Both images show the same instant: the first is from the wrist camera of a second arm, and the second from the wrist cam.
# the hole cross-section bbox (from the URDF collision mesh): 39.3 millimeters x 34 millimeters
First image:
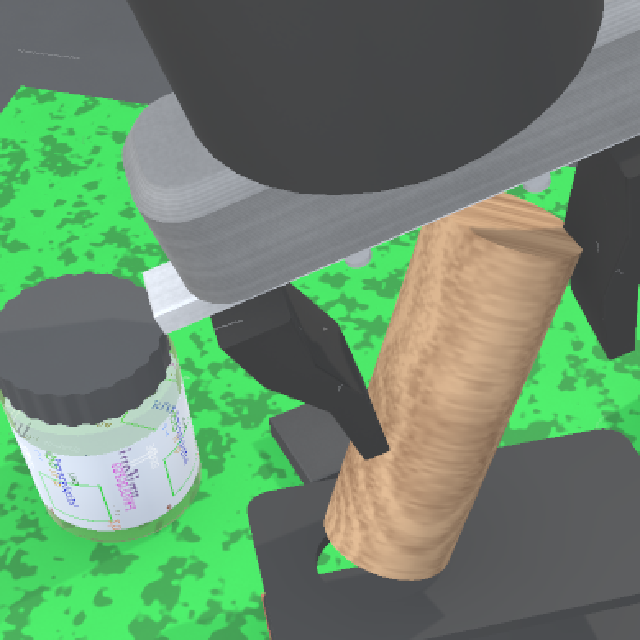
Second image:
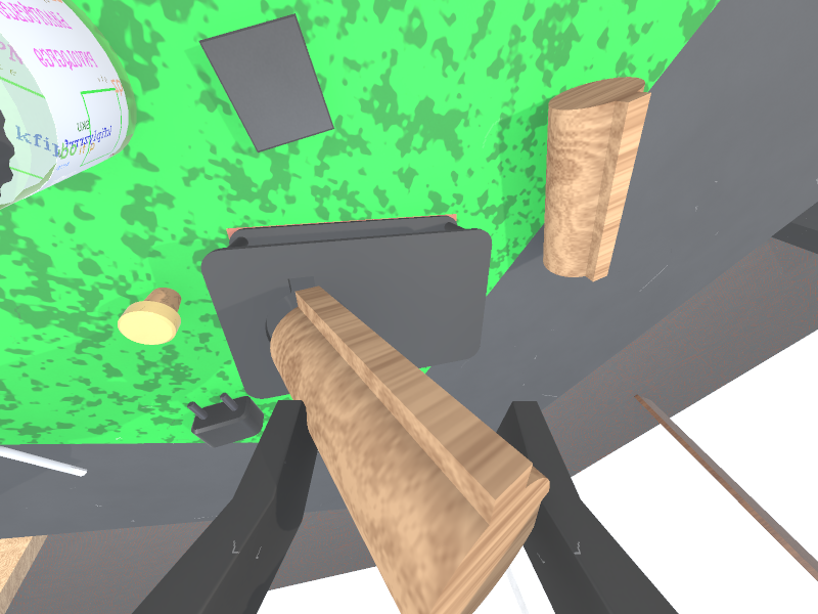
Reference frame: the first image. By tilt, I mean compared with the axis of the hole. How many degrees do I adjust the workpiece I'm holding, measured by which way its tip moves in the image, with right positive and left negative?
20°
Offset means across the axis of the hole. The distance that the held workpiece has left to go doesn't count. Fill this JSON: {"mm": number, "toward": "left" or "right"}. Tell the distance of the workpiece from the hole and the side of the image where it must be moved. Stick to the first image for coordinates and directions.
{"mm": 2.2, "toward": "left"}
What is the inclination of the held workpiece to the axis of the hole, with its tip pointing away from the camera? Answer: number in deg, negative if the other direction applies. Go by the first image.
-4
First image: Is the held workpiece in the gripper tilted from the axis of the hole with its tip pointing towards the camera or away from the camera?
Towards
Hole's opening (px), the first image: [380, 555]
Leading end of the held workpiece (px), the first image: [387, 536]
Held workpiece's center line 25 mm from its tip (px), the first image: [417, 457]
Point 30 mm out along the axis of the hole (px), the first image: [373, 464]
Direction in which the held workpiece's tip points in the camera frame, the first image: [-0.30, 0.76, 0.58]
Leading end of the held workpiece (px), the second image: [316, 340]
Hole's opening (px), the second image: [310, 328]
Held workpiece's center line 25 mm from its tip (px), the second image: [343, 373]
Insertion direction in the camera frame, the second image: [-0.27, -0.43, 0.86]
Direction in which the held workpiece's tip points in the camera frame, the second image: [-0.59, -0.36, 0.72]
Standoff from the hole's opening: 7.3 mm
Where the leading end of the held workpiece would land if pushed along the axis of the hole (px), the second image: [316, 330]
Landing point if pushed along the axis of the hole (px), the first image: [389, 557]
